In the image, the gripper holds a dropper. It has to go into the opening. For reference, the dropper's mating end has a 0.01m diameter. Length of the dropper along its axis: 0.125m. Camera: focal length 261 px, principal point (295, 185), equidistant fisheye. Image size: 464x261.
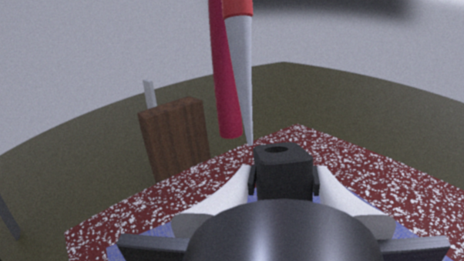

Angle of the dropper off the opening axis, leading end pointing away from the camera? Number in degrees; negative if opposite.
0

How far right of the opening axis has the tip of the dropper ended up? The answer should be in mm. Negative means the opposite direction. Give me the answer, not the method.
-11

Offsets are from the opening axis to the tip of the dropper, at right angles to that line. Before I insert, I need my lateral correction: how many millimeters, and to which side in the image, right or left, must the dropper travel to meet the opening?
11 mm, right

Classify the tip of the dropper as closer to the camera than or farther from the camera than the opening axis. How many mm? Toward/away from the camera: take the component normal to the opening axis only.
21 mm closer

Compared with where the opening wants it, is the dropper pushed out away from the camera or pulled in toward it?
Pulled in

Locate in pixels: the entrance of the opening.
(276, 149)

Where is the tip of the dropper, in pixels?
(250, 145)

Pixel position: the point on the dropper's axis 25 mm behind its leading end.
(243, 81)

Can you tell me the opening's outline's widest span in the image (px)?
24

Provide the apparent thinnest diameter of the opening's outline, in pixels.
6

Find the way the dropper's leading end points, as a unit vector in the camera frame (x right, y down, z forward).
[0.07, 0.91, 0.41]

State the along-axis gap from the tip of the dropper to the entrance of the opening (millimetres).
8

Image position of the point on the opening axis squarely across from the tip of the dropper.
(275, 132)

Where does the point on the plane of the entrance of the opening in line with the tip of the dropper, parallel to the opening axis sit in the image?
(252, 164)
